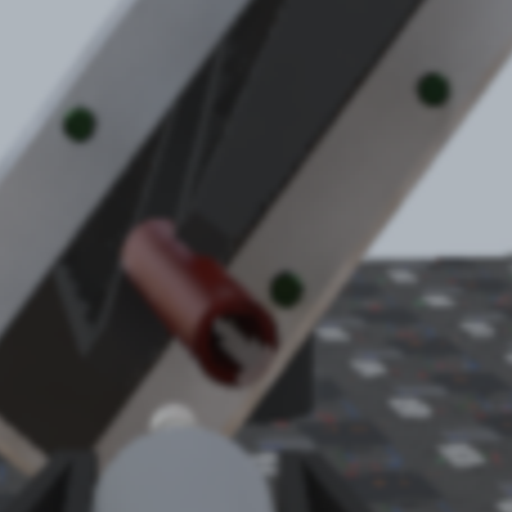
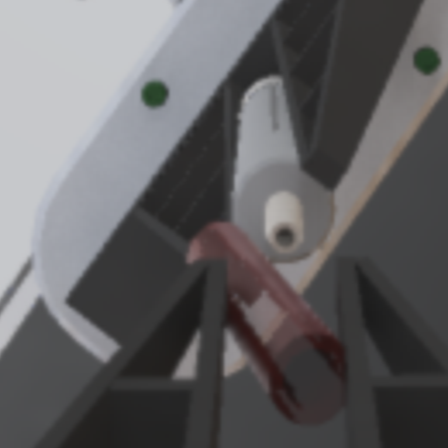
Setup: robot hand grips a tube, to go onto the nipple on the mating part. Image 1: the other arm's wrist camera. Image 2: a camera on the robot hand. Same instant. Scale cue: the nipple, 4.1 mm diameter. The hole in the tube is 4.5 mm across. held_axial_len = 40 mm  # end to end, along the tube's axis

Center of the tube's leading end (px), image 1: [237, 342]
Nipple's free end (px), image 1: [173, 426]
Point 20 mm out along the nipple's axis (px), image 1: [165, 324]
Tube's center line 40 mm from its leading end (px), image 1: [158, 256]
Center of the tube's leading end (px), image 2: [220, 255]
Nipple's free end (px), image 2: [285, 237]
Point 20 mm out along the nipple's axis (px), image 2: [288, 287]
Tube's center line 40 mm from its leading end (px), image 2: [311, 378]
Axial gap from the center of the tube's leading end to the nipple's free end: 3.1 mm
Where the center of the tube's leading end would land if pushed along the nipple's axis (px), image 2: [220, 248]
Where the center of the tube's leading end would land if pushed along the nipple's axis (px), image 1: [240, 358]
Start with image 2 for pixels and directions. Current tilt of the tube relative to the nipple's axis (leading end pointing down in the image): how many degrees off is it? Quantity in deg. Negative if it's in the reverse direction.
0
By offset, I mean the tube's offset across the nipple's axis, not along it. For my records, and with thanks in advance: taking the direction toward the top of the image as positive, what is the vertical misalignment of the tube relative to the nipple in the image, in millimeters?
-1.0 mm
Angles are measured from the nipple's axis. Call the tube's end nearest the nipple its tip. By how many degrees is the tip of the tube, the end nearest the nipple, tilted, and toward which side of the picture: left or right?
12° to the left
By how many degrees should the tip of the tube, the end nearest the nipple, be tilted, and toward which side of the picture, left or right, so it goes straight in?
12° to the right
